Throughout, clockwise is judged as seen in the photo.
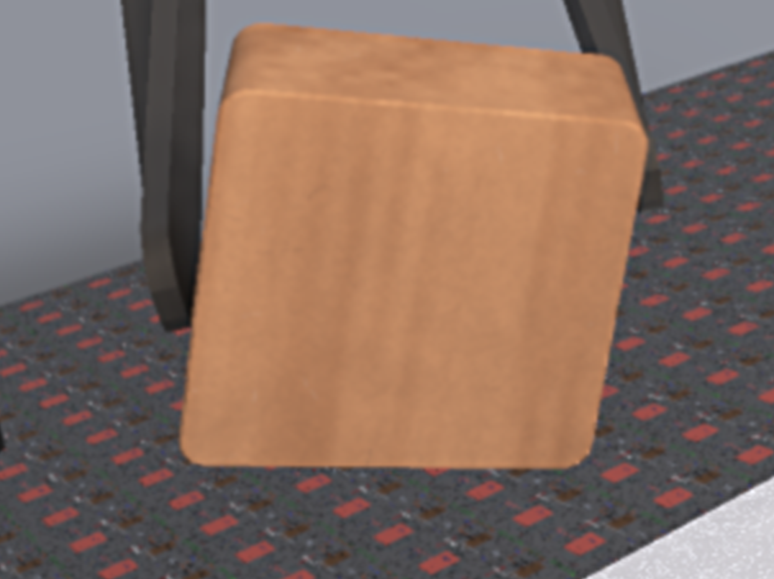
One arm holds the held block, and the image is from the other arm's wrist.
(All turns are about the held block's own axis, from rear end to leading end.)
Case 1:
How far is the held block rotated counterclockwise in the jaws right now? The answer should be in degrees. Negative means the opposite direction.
-19
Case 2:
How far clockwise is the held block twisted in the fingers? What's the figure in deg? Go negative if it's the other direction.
+19
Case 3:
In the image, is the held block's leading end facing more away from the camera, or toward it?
toward
